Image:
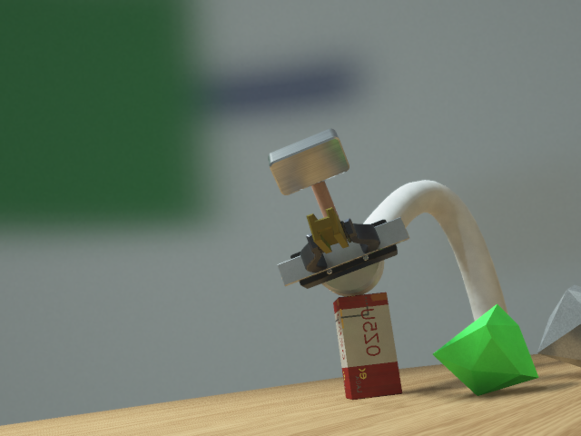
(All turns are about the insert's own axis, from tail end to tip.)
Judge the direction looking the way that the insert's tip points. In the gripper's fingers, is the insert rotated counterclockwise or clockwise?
Counterclockwise
